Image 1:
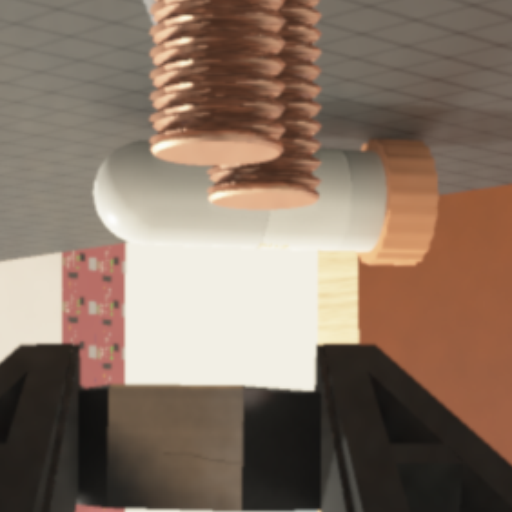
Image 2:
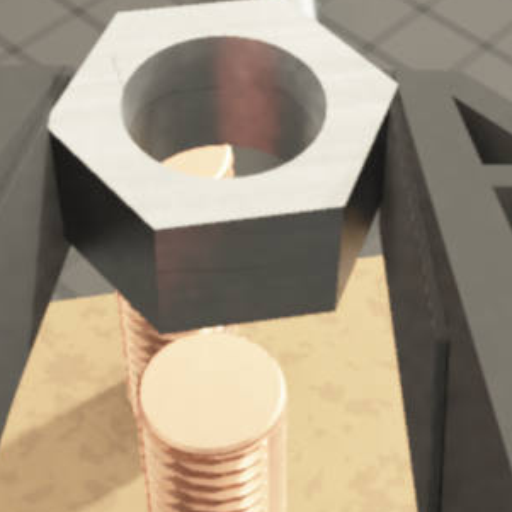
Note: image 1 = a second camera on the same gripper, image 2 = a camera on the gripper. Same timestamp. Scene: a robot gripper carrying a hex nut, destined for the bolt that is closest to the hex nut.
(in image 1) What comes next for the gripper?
Shift the hex nut 2 mm to the right and 1 mm away from the viewer. Then guide it straight on.
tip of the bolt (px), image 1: (217, 153)
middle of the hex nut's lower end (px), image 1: (199, 390)
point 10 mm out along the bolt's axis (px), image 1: (217, 267)
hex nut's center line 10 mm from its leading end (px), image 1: (196, 505)
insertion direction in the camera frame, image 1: [0.00, -1.00, 0.03]
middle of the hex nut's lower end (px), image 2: (224, 213)
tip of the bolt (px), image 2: (210, 388)
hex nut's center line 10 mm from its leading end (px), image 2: (224, 105)
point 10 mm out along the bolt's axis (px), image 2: (206, 307)
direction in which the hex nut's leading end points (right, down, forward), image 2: [-0.03, 0.69, 0.73]
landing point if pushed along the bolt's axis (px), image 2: (231, 395)
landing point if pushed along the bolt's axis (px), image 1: (199, 152)
